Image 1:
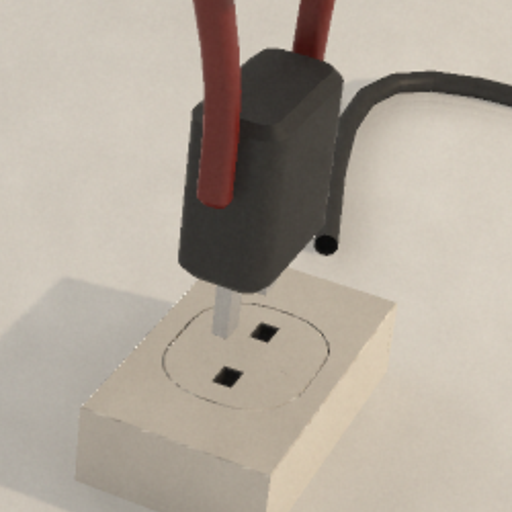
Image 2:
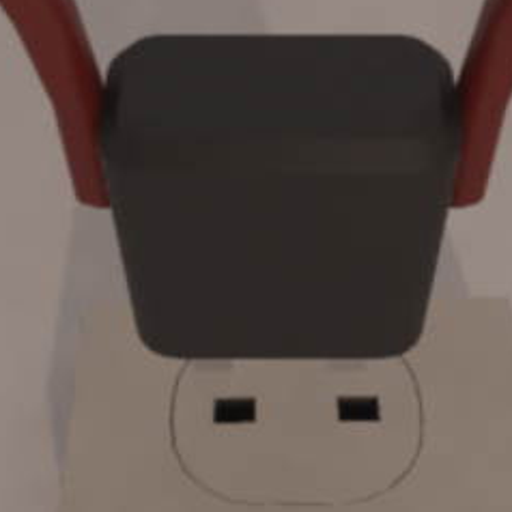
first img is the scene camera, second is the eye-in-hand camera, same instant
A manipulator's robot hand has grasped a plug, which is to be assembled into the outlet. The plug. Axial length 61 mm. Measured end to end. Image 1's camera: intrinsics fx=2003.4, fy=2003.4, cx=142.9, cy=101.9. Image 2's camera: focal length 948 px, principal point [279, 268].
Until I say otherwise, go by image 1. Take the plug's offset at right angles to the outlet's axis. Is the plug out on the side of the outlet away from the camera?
No
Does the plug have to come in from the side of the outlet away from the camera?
No
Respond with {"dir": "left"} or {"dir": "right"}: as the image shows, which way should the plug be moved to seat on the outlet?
{"dir": "right"}
